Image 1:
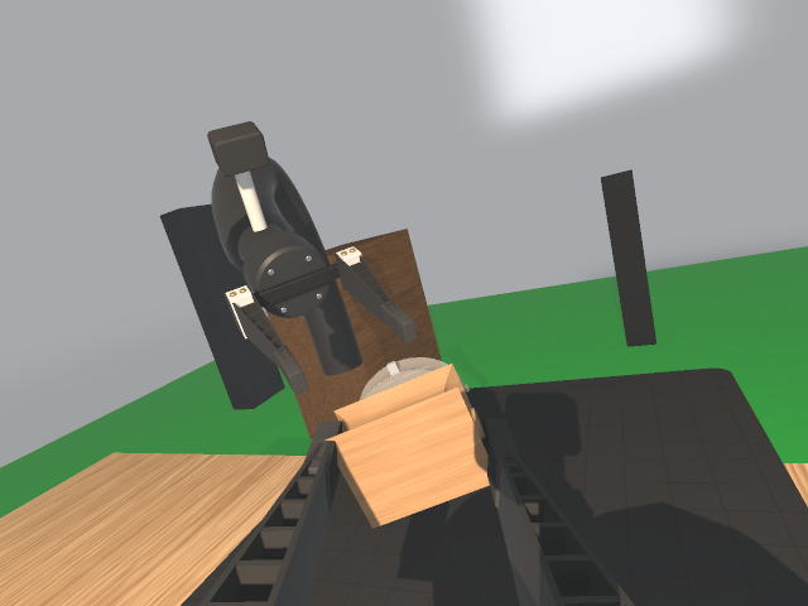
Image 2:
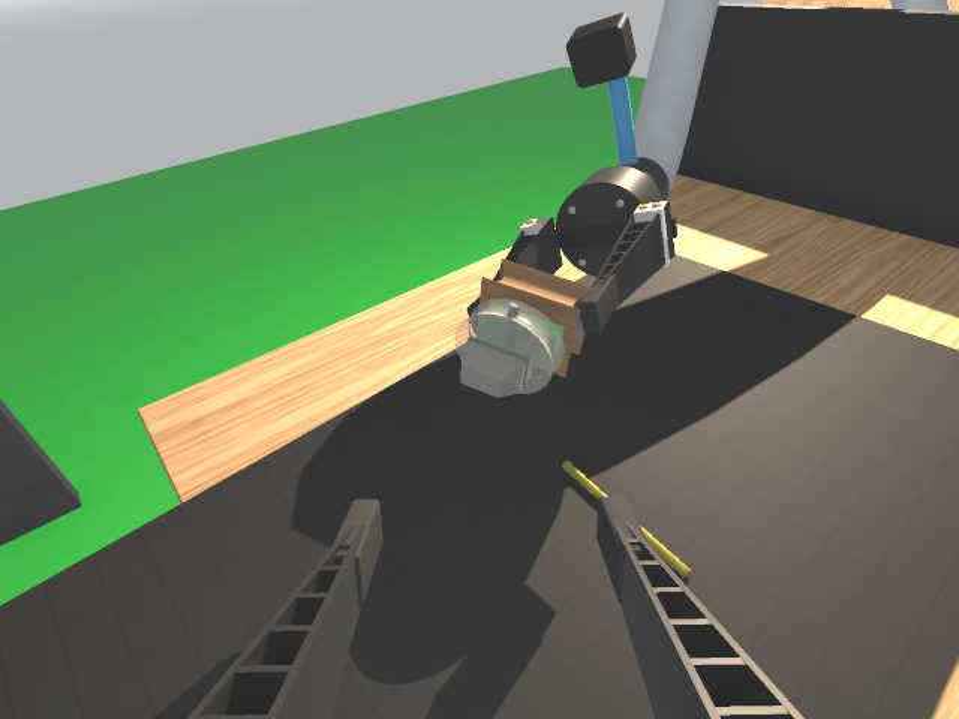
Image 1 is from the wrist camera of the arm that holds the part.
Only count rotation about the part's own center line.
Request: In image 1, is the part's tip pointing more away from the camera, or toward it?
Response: Away
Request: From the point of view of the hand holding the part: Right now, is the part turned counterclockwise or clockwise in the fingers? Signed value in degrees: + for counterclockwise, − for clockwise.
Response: 23
